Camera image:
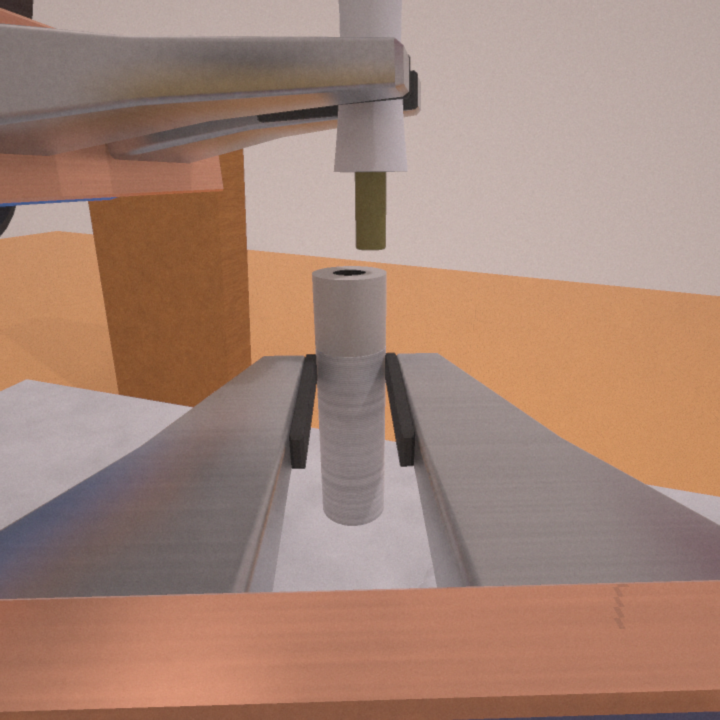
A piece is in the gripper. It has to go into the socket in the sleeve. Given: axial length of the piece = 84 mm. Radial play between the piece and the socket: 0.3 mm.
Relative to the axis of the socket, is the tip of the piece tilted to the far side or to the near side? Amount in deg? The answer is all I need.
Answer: 0 deg

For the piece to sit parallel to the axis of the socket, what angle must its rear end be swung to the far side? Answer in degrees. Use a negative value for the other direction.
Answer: 0

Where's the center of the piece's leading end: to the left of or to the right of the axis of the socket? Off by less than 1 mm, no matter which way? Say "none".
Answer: right

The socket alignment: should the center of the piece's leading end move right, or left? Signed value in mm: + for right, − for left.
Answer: -3.3

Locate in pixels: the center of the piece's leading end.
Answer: (370, 248)

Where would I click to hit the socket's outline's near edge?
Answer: (349, 275)

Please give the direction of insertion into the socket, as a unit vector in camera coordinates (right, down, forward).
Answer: [0.01, 0.93, 0.36]

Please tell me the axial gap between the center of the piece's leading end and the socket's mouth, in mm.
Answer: 3.7

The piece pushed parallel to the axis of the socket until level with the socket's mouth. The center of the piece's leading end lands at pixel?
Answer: (370, 272)

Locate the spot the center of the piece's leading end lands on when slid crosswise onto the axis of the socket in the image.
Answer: (348, 248)

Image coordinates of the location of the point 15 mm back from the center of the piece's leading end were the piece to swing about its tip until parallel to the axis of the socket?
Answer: (370, 138)
